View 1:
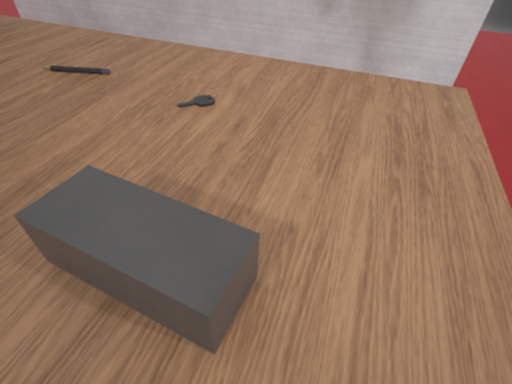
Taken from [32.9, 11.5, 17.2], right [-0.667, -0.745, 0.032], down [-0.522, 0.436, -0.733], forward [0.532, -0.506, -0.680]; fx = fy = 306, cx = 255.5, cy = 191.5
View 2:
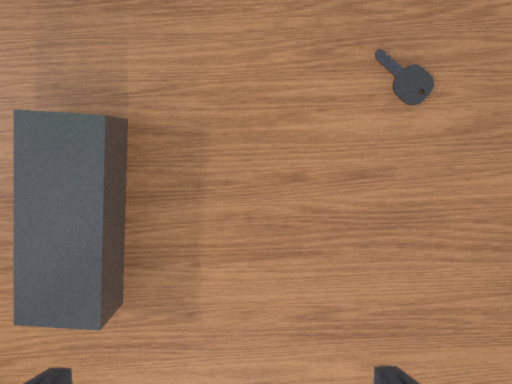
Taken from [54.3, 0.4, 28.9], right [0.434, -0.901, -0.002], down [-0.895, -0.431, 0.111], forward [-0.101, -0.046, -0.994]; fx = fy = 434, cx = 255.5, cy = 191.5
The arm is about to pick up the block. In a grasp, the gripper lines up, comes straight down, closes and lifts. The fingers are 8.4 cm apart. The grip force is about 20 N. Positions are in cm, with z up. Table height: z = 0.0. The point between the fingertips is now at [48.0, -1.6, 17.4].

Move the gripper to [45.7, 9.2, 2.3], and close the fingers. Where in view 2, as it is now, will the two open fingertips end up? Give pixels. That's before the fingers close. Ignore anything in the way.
[1, 207] and [137, 206]

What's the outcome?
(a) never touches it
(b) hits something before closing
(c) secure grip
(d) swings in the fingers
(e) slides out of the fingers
c

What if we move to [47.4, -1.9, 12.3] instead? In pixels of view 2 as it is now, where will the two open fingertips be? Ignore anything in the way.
[128, 327] and [339, 326]

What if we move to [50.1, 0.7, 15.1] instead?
[62, 258] and [321, 256]

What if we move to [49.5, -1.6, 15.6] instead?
[115, 306] and [379, 305]

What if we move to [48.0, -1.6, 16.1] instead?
[90, 355] and [362, 353]
